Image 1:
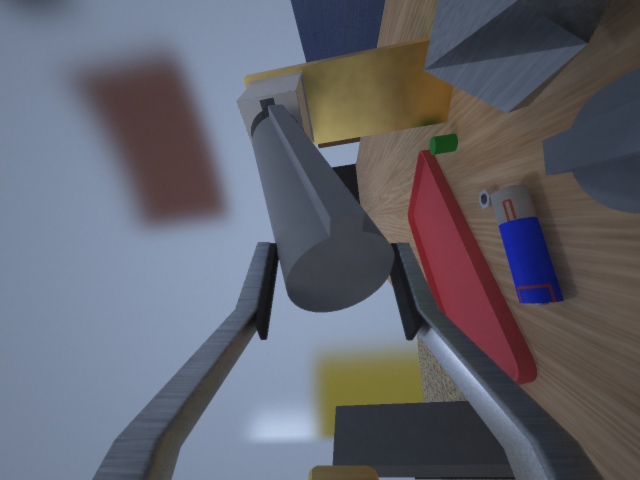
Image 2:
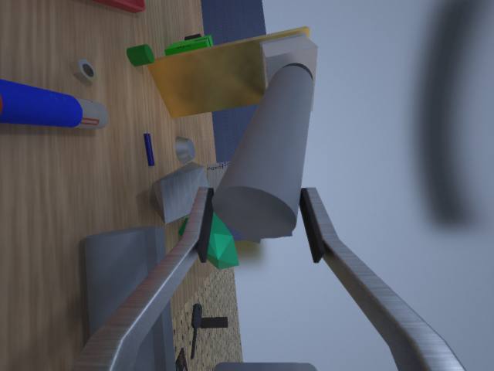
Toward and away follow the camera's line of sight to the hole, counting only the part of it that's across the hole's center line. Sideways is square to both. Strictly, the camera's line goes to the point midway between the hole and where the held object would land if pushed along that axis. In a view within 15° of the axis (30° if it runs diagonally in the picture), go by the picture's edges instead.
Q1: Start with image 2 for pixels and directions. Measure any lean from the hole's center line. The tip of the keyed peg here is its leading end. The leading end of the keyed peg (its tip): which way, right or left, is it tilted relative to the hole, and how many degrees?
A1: Right, 15°

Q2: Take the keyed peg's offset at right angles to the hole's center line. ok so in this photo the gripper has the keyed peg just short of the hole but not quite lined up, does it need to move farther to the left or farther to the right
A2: farther to the right

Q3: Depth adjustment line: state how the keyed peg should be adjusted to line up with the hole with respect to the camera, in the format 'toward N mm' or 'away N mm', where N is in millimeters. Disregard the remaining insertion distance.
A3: away 2.9 mm

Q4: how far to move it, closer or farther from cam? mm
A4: farther, 2.9 mm

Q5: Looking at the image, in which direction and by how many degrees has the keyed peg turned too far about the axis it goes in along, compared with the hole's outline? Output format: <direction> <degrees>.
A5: clockwise 10

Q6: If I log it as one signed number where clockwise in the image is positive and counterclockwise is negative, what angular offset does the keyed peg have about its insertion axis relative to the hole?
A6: 10°
